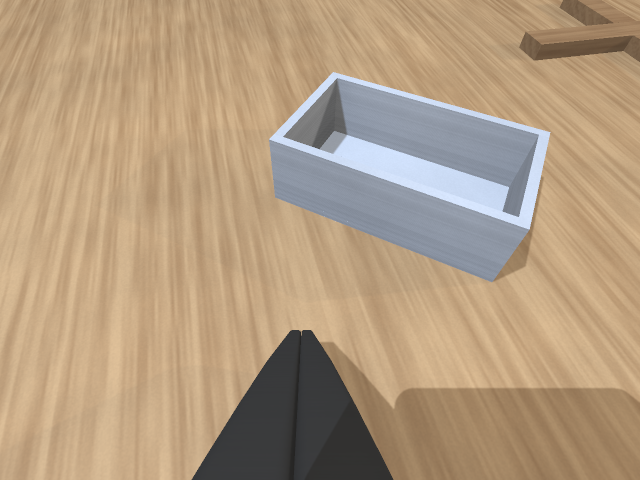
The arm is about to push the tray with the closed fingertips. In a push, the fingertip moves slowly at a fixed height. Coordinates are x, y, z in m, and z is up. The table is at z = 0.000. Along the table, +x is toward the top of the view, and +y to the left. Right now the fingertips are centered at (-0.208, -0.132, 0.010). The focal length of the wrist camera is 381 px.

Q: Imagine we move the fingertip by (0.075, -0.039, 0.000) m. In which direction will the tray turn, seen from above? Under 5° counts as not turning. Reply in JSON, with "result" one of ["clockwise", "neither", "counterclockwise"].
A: {"result": "neither"}

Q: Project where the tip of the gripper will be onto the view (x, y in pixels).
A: (394, 186)

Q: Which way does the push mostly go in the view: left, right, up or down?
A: up

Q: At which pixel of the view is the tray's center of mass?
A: (403, 173)

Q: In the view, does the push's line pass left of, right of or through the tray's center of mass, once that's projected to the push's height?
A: Through it
